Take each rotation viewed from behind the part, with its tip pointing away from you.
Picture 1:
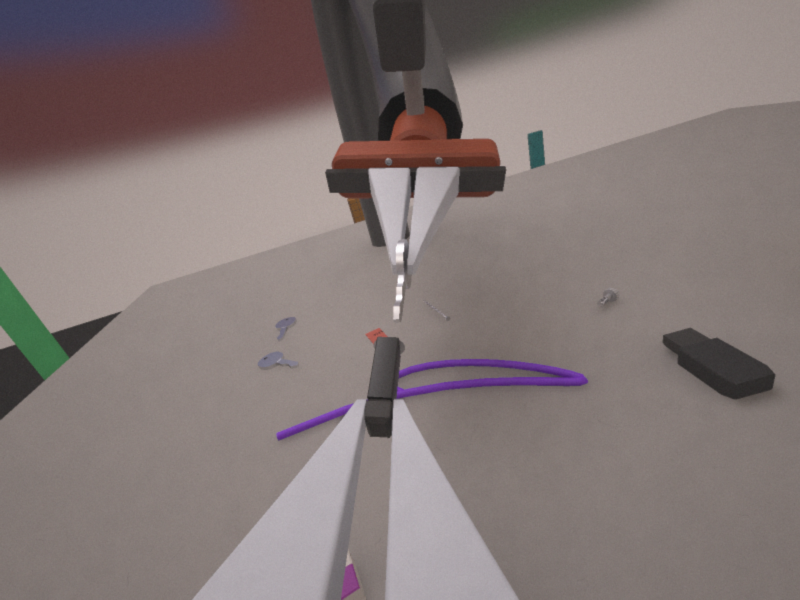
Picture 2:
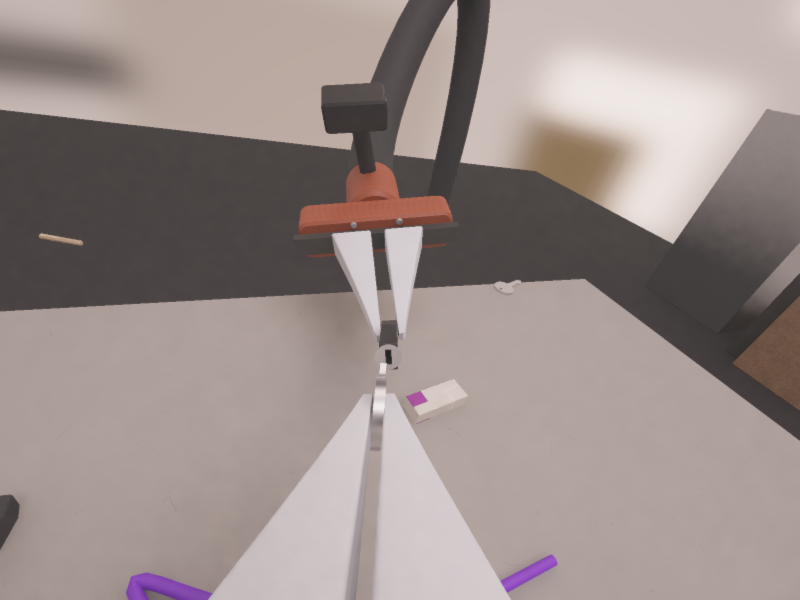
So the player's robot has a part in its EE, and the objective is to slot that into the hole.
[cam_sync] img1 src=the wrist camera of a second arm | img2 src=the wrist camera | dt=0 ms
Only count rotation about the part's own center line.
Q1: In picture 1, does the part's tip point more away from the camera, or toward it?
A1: Toward
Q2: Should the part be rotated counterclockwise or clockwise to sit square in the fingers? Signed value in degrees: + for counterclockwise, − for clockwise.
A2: 6
